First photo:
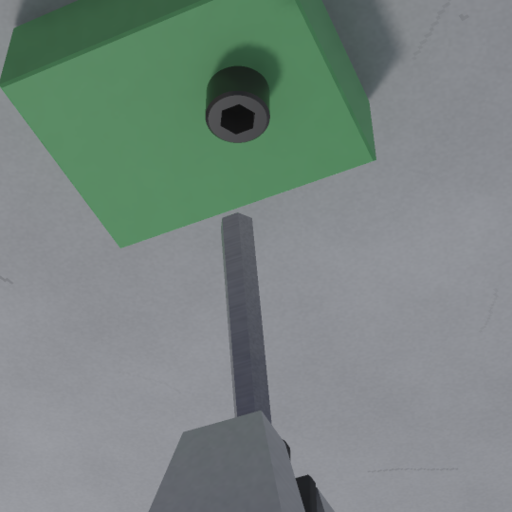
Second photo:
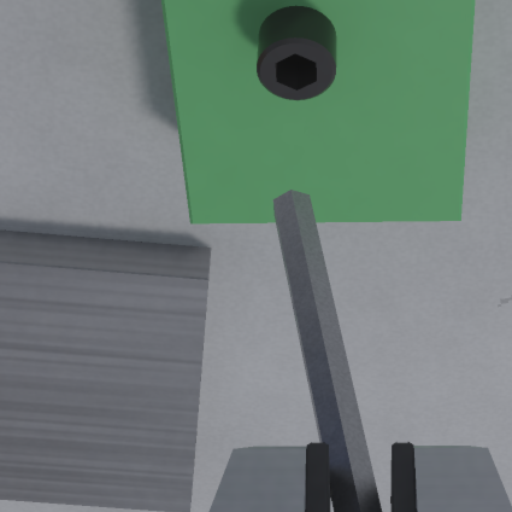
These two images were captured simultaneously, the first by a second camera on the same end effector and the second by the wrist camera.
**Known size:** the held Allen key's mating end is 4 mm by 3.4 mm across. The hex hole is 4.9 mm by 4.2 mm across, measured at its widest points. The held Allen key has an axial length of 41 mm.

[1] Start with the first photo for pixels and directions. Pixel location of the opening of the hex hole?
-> (237, 119)

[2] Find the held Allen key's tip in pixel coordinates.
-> (236, 221)

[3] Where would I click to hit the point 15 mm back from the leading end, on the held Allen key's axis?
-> (245, 331)

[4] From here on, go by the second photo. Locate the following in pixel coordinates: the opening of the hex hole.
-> (296, 72)

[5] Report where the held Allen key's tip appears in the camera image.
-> (291, 203)

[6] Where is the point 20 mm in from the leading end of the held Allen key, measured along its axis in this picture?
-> (326, 367)

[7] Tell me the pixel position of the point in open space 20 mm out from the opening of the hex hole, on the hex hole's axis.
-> (291, 208)

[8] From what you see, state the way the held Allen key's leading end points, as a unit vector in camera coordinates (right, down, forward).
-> [-0.15, -0.70, 0.69]

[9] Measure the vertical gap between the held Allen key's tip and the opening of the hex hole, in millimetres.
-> 19

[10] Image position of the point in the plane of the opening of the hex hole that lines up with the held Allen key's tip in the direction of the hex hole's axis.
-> (296, 72)

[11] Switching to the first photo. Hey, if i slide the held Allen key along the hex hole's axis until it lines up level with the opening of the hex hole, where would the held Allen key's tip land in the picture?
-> (237, 119)

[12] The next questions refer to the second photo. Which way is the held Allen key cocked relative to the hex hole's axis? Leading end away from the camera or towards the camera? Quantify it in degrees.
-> 1° away

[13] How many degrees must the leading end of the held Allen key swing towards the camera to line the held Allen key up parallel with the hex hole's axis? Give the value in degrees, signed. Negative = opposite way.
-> 1

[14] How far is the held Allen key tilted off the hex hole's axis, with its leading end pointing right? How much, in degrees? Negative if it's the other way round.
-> -10

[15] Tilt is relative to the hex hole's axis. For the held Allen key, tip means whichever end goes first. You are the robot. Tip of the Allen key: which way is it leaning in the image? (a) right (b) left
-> b

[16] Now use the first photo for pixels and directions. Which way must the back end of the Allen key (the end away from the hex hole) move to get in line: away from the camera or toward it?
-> Toward it
